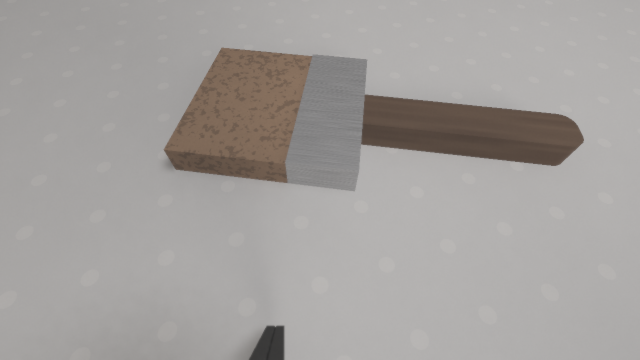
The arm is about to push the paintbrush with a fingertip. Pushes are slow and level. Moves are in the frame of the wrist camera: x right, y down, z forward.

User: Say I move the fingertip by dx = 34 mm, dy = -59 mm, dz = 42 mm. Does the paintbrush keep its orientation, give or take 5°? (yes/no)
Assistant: no
